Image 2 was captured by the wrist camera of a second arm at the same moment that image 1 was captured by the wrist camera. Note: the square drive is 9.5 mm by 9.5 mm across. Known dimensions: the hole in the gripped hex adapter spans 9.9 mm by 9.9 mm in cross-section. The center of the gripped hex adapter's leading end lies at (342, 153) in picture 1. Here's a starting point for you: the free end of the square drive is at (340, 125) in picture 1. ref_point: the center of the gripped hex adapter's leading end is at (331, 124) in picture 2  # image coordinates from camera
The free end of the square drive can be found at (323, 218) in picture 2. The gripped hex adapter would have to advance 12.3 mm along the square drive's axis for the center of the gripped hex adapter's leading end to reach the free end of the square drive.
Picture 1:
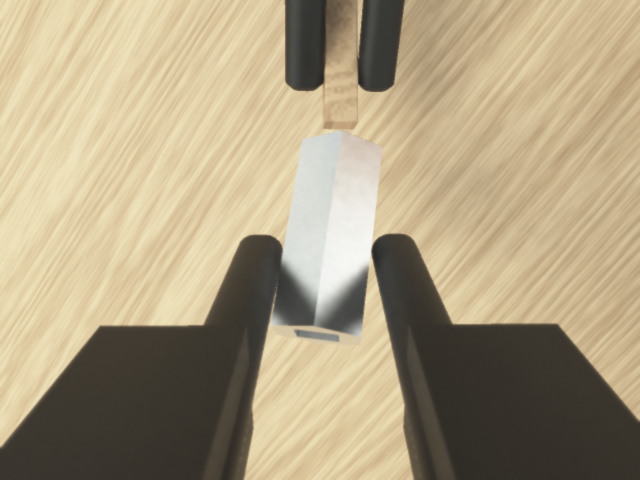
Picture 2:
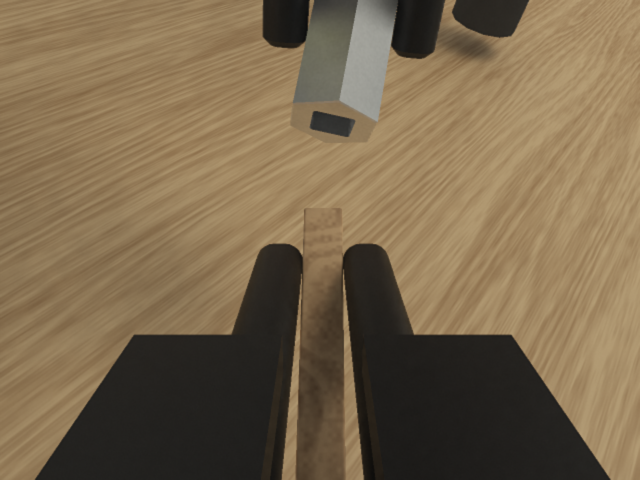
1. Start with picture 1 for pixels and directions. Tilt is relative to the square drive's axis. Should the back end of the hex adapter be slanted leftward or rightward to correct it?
It should be slanted rightward.

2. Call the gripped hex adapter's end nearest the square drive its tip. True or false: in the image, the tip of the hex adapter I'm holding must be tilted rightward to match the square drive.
False

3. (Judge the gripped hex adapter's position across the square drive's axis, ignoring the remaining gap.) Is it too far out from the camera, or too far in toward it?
Too far in toward the camera, 21 mm.

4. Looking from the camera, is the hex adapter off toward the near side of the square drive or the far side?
Near side

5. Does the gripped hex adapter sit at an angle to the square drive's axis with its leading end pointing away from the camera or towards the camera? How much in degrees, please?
away, 19 degrees

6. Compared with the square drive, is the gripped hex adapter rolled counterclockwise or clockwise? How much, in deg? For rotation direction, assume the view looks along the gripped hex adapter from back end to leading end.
counterclockwise, 9 degrees

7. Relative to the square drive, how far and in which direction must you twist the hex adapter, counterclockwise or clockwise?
Twist it 9° clockwise.

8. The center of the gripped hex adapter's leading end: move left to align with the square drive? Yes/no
yes

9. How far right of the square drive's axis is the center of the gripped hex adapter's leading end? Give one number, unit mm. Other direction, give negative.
1
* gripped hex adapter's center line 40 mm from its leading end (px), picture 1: (320, 308)
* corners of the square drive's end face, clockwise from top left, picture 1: (325, 121), (358, 121), (353, 129), (322, 129)
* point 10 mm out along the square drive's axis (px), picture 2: (323, 187)
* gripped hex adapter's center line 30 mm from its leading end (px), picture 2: (352, 14)
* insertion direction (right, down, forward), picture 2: [-0.01, 0.85, -0.52]
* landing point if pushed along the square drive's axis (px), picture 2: (331, 165)
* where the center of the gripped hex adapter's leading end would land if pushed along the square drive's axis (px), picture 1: (342, 105)

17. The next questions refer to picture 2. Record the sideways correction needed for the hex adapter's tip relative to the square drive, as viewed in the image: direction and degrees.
Right, 10°

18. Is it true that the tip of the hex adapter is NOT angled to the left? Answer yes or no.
no
